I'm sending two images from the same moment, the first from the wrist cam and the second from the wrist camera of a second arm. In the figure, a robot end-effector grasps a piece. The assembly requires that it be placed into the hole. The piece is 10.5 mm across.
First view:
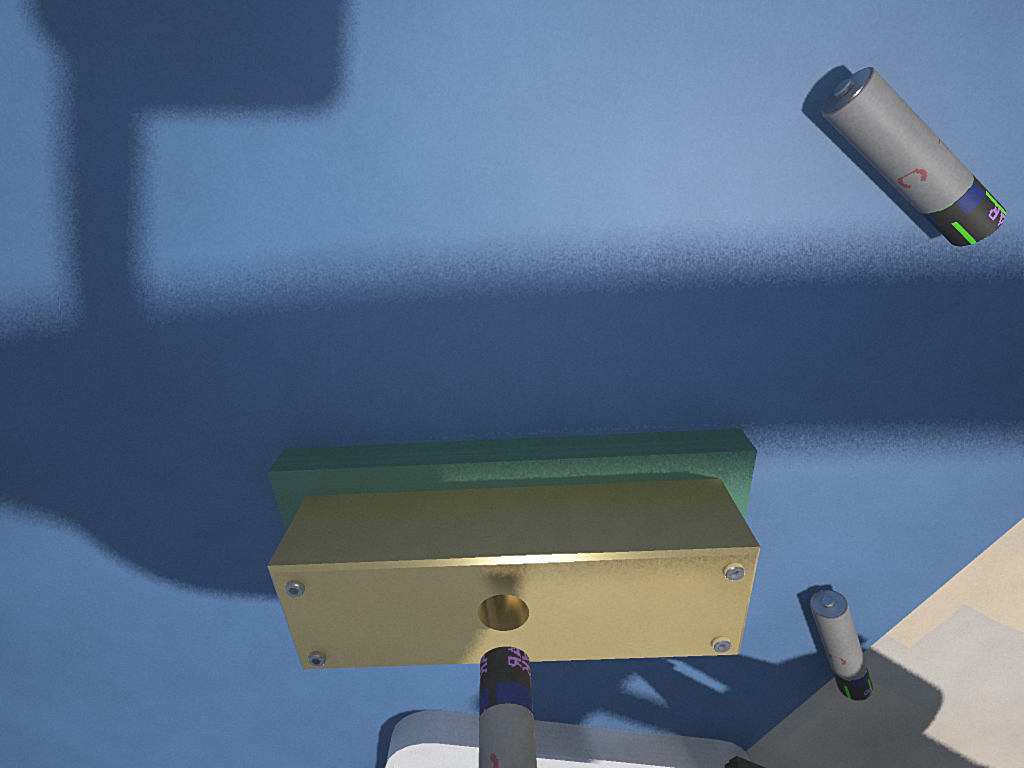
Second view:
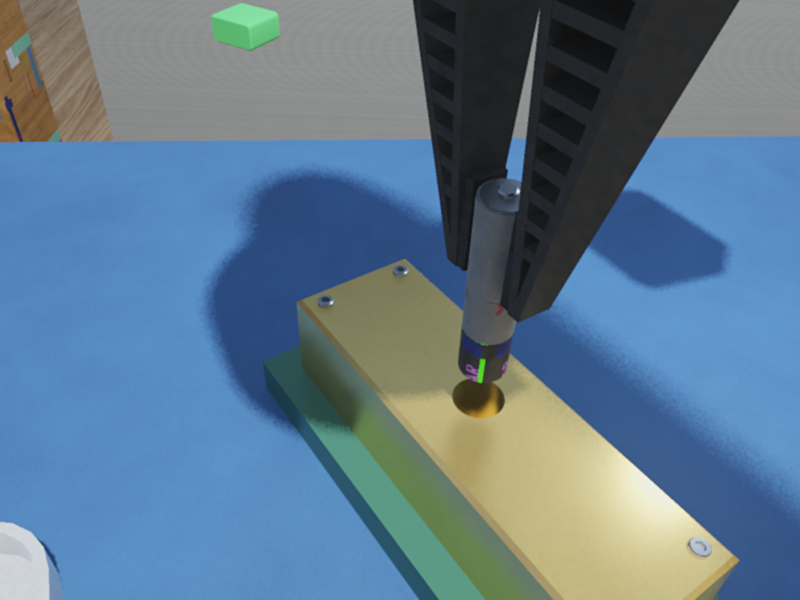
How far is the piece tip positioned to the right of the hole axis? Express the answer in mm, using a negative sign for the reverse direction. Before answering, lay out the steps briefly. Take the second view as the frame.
Leading end at x=482, y=364, hole at x=478, y=397
Gap along the axis ≈ 11.5 mm
Pushed straight in, it lands at x=476, y=400
Its miss has a component of 1.4 px left
Scale that way ≈ 4.51 px/mm
Offset = 1.4 / 4.51 = 0.3 mm
Final answer: -0.3
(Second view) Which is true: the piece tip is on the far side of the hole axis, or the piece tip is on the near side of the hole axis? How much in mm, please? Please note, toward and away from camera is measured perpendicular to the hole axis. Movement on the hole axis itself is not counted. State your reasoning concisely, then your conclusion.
The second view: leading end at x=482, y=364, hole at x=478, y=397
The first view: leading end at x=504, y=660, hole at x=503, y=613
Let g be the gap along the axis, d the offset away from the second view's camera, and s the offset to the right in the second view
s ≈ -0.3 mm
In the second view it looks 7.0 mm out along the axis: 0.67 g + 0.75 d = 7.0
In the first view it looks 9.3 mm out along the axis: 0.76 g - 0.44 d - 0.48 s = 9.3
Solving: g = 11.5 mm, d = -0.9 mm
Final answer: 0.9 mm to the near side
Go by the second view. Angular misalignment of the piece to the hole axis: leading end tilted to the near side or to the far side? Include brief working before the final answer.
If it were straight, the piece would be seen about 44° from end-on
It's seen about 41° from end-on
Its tail end leans 44 - 41 = 3° to the near side, so its leading end points to the far side
Final answer: far side
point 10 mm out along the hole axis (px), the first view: x=502, y=651
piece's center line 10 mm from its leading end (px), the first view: x=506, y=708
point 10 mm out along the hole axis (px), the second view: x=483, y=366
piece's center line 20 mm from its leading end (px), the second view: x=492, y=297
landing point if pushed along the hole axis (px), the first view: x=505, y=615
